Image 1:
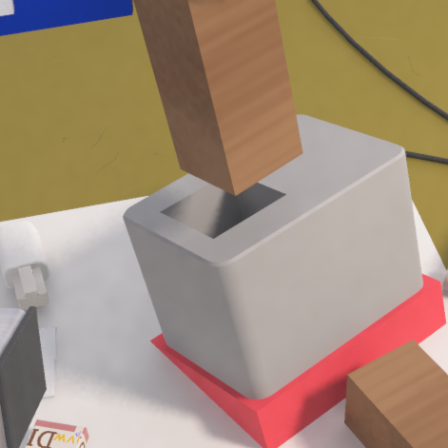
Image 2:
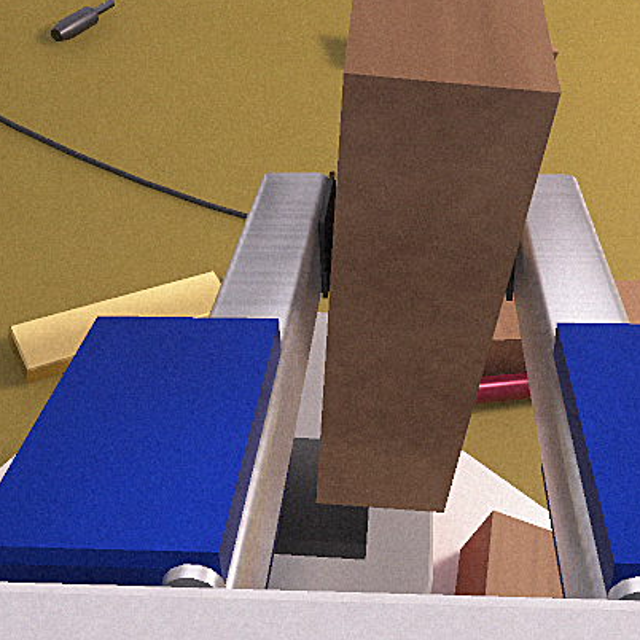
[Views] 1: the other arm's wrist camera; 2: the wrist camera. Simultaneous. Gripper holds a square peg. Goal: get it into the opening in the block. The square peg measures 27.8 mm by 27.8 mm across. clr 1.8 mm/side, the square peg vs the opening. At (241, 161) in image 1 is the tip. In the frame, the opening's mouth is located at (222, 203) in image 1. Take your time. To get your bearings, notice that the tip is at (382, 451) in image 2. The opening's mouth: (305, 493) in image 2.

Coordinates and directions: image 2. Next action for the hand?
Swing the square peg's back end 3 degrees to the left, pivoting on its tip. Shift the square peg 18.2 mm to the left and 1.7 mm away from the viewer. Then push it straight in.

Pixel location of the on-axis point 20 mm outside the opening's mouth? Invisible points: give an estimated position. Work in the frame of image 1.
(208, 150)

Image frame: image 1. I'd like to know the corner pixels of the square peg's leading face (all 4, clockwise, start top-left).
(180, 169), (246, 129), (303, 153), (235, 196)

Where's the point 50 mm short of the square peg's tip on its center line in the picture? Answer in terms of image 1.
(205, 7)

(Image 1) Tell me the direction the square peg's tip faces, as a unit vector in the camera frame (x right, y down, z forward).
[0.19, 0.73, 0.66]

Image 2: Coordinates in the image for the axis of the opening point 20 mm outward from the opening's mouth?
(302, 448)

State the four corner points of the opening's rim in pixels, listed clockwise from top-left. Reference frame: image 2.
(252, 434), (373, 442), (365, 559), (230, 551)

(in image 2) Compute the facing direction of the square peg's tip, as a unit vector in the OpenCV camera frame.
[-0.08, 0.72, 0.69]

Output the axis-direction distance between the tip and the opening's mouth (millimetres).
21.0 mm

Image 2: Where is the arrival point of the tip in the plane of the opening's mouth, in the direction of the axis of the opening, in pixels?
(380, 498)

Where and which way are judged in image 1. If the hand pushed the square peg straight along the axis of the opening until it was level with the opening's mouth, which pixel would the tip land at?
(255, 218)

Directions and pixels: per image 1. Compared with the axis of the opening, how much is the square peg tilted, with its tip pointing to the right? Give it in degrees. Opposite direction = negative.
-1

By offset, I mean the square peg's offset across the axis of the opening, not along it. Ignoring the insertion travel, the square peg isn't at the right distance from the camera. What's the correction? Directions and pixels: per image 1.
Move it farther from the camera.

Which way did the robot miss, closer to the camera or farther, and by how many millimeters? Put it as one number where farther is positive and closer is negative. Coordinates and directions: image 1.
-15.7 mm
